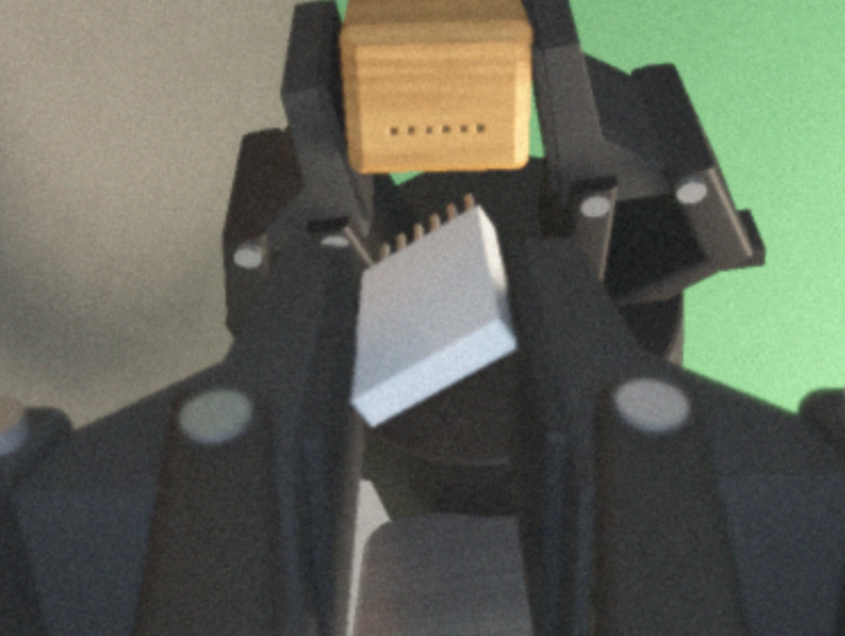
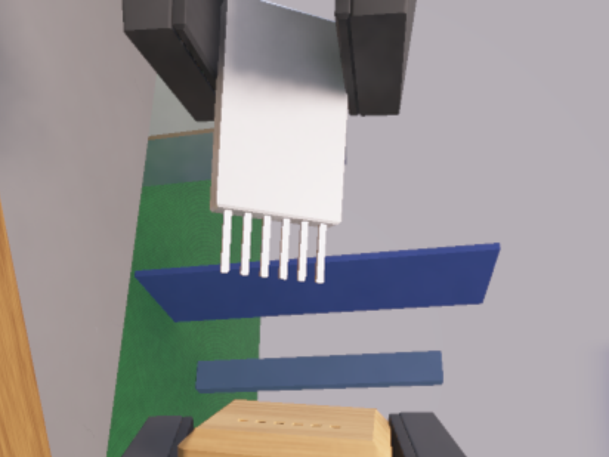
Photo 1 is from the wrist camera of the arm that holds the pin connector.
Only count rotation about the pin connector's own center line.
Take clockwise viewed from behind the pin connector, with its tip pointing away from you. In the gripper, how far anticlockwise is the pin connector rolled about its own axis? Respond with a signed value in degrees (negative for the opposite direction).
31
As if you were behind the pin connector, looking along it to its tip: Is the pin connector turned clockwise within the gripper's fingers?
No
